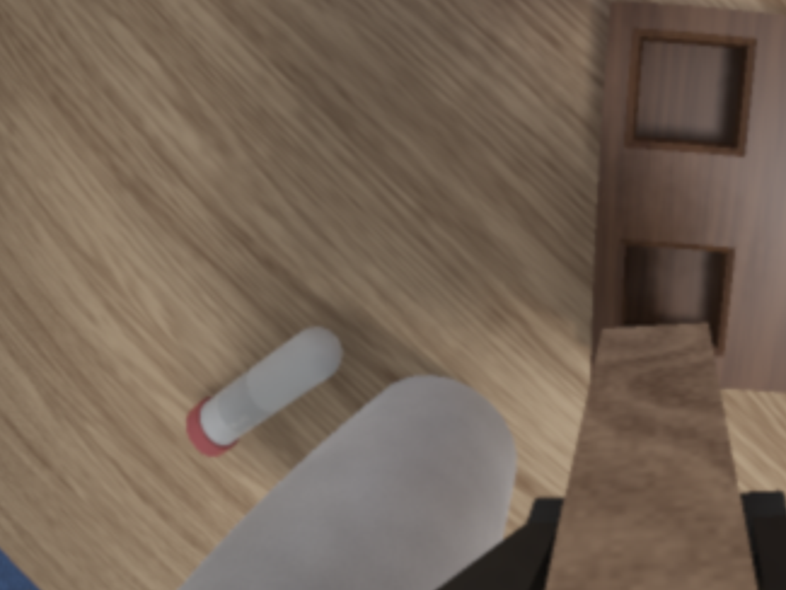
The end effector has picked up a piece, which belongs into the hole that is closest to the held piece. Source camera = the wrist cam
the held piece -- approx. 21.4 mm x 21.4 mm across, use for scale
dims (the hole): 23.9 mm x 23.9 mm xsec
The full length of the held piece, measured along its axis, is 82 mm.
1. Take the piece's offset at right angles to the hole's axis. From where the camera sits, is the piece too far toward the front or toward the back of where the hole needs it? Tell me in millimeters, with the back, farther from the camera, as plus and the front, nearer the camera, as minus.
+9.3 mm
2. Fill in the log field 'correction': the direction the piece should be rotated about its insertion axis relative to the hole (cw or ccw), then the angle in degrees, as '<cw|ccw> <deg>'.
cw 7
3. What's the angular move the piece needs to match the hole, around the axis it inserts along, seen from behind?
7 degrees clockwise
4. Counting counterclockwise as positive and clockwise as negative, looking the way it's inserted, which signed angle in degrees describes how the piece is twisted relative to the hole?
7°
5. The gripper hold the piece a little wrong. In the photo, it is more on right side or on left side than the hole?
Left side
